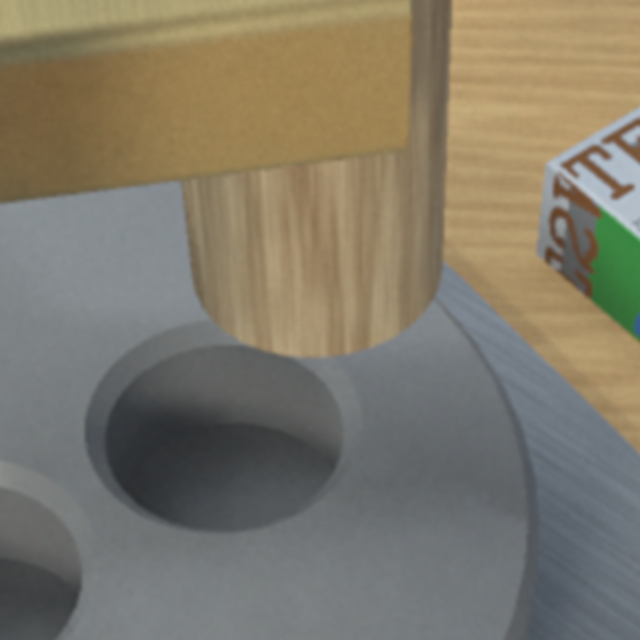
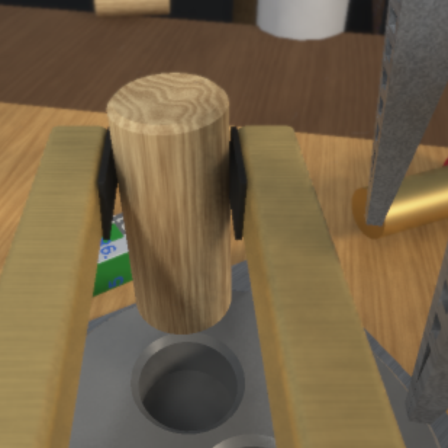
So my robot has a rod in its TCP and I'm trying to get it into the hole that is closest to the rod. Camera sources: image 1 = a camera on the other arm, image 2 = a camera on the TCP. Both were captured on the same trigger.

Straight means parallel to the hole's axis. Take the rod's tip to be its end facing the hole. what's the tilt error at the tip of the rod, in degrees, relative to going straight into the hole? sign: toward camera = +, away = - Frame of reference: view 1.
+2.5°
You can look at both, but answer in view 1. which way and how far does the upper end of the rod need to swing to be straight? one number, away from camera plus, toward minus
-2.5°
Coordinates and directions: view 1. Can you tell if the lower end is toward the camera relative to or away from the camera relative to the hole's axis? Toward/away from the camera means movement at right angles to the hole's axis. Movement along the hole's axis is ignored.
Away
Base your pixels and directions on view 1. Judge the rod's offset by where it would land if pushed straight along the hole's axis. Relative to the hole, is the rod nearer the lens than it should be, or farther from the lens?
Farther
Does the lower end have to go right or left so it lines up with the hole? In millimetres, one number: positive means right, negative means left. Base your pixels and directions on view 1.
-11.0
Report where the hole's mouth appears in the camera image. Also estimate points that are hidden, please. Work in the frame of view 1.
(223, 422)
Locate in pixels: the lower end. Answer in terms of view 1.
(317, 277)
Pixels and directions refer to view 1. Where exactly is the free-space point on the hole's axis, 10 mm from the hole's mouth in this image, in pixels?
(216, 358)
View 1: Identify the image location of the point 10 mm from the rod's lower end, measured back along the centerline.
(314, 197)
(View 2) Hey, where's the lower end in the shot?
(183, 298)
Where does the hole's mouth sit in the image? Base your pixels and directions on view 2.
(187, 378)
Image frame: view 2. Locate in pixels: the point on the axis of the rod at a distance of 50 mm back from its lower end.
(170, 142)
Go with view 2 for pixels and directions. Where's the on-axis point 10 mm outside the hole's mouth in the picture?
(187, 355)
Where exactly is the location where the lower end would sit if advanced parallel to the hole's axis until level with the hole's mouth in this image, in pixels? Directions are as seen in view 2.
(184, 344)
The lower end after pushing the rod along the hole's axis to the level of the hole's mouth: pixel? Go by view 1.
(321, 404)
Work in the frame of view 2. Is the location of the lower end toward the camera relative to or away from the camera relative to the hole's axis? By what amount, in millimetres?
Away, 11.2 mm
